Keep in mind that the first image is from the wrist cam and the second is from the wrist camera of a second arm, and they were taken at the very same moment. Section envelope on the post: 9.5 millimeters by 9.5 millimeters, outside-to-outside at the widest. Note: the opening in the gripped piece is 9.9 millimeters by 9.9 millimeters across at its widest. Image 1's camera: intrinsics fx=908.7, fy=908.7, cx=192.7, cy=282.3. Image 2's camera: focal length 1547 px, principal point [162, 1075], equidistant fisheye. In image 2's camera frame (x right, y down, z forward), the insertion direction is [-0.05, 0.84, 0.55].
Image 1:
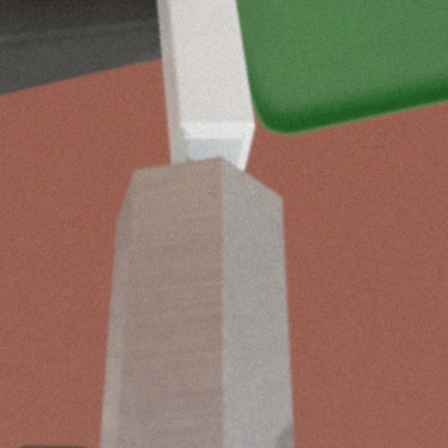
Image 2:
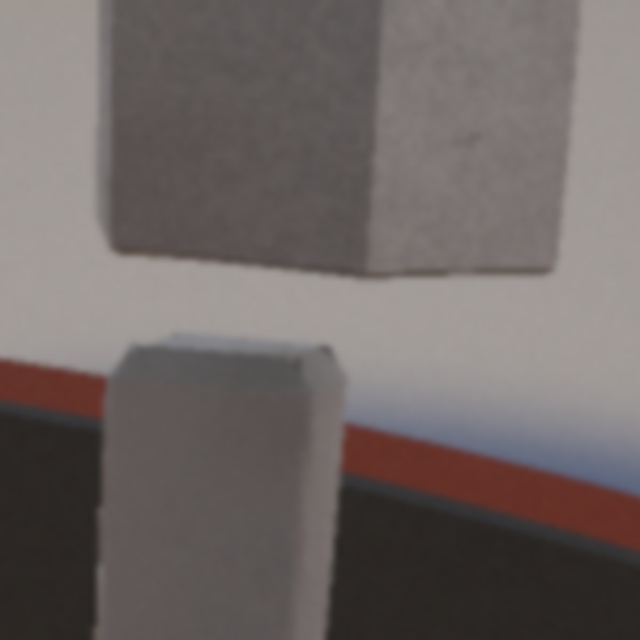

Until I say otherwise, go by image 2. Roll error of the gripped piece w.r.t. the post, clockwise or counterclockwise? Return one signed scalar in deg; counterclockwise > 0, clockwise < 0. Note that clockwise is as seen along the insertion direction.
+21.1
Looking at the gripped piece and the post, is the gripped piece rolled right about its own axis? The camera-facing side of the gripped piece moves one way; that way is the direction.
Yes
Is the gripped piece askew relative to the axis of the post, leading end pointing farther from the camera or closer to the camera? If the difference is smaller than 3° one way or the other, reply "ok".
Farther
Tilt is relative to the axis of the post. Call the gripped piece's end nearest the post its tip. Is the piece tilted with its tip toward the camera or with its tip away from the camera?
It's tilted 5.4° with its tip away from the camera.
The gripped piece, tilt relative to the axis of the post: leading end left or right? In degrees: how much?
1.1° right
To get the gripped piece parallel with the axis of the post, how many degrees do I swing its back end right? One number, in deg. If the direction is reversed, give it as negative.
+1.1
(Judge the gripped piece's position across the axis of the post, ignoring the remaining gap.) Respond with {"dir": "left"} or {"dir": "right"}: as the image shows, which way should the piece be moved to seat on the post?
{"dir": "left"}
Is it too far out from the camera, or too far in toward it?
Too far in toward the camera, 2.7 mm.
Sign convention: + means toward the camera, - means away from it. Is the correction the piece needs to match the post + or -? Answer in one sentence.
The correction is -.
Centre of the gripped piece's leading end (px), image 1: [197, 208]
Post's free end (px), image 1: [213, 156]
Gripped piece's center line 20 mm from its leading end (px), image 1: [195, 348]
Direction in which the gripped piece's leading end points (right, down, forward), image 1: [0.01, -0.84, 0.54]
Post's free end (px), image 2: [233, 344]
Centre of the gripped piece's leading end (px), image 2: [315, 242]
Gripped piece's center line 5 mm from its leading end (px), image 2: [321, 133]
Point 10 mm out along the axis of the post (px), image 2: [246, 134]
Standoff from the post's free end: 5.2 mm
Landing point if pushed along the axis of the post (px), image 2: [307, 356]
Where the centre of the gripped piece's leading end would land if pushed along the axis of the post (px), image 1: [194, 175]
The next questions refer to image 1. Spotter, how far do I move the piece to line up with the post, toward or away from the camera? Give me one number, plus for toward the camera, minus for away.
+3.4 mm
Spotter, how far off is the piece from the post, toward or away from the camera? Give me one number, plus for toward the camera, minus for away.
-3.4 mm
